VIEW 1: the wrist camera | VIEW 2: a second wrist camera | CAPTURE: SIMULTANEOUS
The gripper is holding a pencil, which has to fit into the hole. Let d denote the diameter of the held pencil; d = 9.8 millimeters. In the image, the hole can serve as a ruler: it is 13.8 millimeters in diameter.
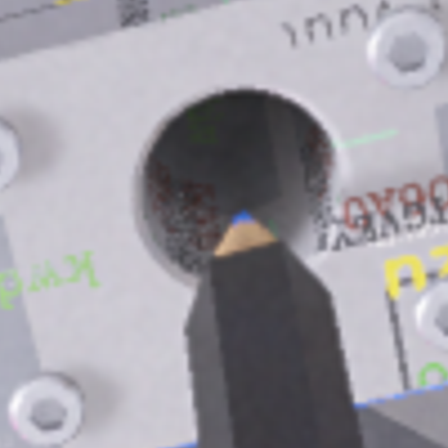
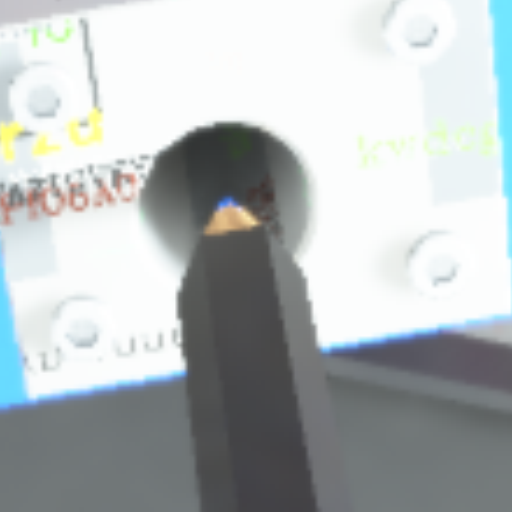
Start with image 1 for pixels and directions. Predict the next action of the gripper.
It's lined up and straight, so guide it straight in.
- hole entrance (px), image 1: (241, 192)
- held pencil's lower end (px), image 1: (242, 220)
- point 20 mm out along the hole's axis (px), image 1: (261, 310)
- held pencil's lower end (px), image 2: (227, 204)
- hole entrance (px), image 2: (224, 212)
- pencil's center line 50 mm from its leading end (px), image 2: (275, 503)
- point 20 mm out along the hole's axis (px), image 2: (241, 317)
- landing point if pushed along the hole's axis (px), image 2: (225, 196)
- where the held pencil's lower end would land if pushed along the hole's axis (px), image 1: (241, 210)
